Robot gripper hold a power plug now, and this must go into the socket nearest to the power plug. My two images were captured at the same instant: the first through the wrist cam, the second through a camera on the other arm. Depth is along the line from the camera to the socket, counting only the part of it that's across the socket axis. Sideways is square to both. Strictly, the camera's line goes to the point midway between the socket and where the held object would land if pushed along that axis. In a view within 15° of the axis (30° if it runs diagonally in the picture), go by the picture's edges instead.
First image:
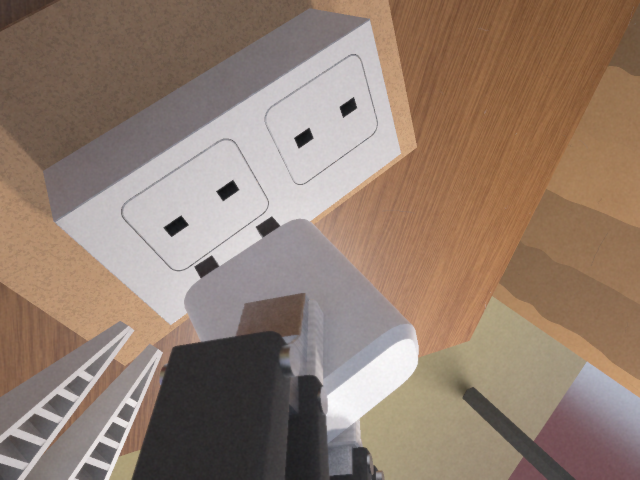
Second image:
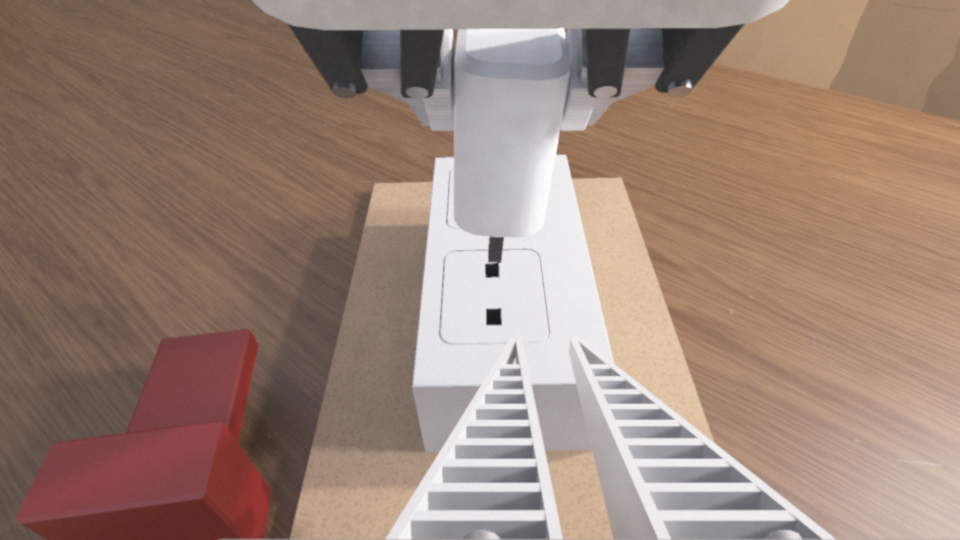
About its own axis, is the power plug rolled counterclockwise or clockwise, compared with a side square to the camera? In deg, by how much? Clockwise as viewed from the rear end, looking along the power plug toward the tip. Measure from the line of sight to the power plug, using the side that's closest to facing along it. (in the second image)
counterclockwise, 3°
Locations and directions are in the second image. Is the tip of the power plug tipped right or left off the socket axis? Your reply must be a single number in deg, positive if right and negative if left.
-4
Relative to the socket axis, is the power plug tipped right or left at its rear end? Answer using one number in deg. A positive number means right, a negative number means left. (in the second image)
4
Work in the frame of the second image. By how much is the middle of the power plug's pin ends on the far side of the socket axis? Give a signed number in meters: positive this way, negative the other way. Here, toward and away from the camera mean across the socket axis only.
0.0011
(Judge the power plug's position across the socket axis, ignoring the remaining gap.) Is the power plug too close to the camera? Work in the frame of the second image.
No.
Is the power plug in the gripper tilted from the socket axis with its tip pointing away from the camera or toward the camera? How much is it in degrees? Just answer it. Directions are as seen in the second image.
away, 3°
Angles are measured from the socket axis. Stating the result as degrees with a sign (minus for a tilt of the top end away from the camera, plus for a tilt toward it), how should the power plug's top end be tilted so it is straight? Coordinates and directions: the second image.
-3°
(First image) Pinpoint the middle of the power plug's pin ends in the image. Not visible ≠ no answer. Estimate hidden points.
[235, 243]
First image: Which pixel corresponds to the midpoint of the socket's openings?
[202, 208]
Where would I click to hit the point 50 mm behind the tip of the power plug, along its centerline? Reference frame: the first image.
[318, 361]
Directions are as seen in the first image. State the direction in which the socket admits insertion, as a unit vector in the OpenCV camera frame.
[-0.55, -0.48, 0.69]
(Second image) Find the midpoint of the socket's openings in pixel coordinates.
[493, 292]
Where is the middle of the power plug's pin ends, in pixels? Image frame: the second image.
[494, 231]
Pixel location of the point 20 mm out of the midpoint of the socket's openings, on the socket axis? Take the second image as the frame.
[492, 249]
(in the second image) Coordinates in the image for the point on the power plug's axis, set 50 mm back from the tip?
[507, 78]
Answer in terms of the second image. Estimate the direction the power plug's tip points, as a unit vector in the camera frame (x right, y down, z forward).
[-0.04, 0.68, 0.73]
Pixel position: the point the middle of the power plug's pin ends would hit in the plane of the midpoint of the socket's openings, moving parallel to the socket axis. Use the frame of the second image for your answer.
[494, 290]
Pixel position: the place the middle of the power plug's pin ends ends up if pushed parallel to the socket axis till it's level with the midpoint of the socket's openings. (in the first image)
[206, 207]
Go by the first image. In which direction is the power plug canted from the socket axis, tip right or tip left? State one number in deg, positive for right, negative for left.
3
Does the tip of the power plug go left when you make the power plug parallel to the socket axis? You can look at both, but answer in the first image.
yes
